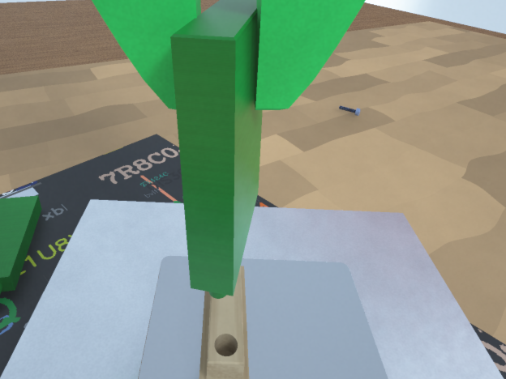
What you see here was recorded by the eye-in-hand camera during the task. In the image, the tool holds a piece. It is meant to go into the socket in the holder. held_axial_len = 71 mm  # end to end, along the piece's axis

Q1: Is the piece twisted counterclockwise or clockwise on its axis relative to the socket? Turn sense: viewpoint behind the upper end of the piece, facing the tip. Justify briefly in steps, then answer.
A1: Across its tip, its midline runs from (221, 251) to (237, 254)
Matched to the socket, that would run from (221, 252) to (238, 252)
So it's rolled about 12° clockwise
Answer: Clockwise
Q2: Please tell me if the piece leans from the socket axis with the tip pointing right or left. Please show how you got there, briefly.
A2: Tip at (229, 252)
50 mm back along its center line: (229, 102)
If it were straight, that would be at (241, 103)
The difference has a component of 11.7 px left
At about 4.23 px/mm, that's 11.7 / 4.23 = 2.8 mm
Its upper end leans asin(2.8 / 50) = 3° that way, so its tip points right
Answer: Right
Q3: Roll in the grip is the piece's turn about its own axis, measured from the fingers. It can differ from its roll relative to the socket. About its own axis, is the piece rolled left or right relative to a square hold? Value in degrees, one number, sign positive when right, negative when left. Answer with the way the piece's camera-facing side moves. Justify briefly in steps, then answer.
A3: Across its tip, its midline runs from (221, 251) to (237, 254)
Square in the fingers, that would run from (221, 252) to (238, 252)
So it's rolled about 12° left
Answer: -12
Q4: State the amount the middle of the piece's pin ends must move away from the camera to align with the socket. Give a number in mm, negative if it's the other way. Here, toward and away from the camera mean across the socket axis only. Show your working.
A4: Tip at (229, 252), socket at (226, 299)
Gap along the axis ≈ 12.1 mm
Pushed straight in, it lands at (227, 279)
Its miss has a component of 19.9 px away from the camera
Scale that way ≈ 2.69 px/mm
Offset = 19.9 / 2.69 = 7.4 mm
Answer: -7.4
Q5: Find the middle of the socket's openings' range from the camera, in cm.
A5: 12.2 cm
